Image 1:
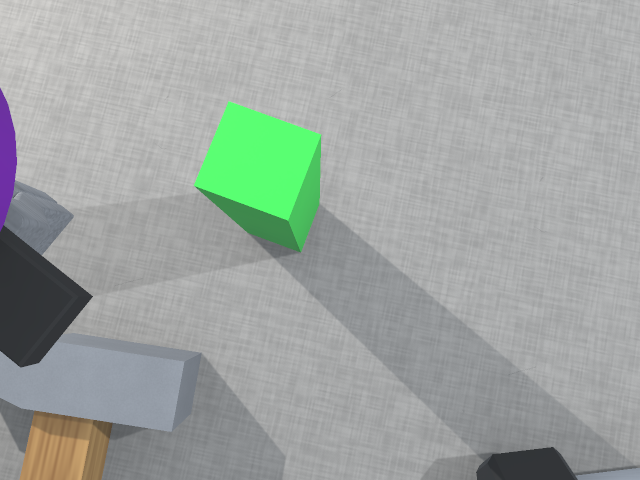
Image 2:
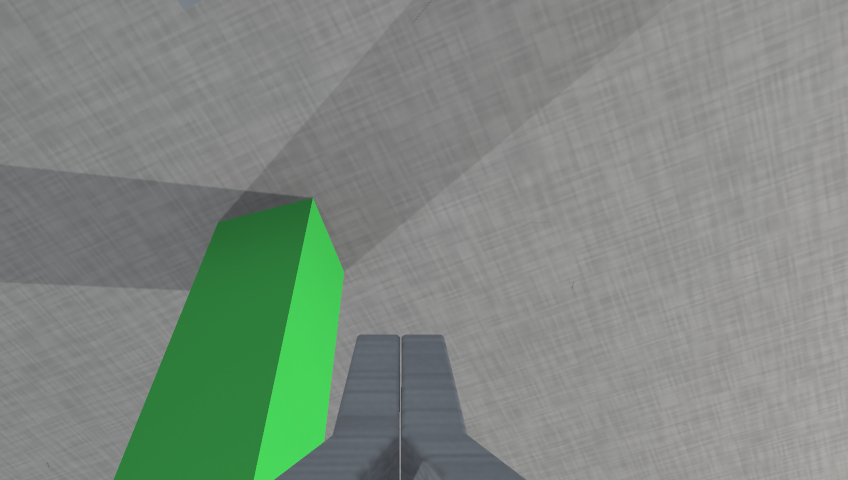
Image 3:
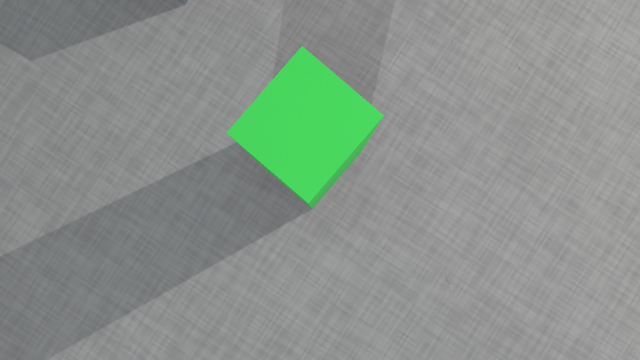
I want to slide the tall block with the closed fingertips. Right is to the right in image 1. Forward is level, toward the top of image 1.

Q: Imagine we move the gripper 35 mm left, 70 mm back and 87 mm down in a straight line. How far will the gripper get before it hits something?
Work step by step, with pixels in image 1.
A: Path of the gripper's tip: (42, 223) to (69, 401)
Height above the table: 111 mm to 24 mm
After 108 mm, a finger hits the hammer at (69, 371).
Answer: About 108 mm
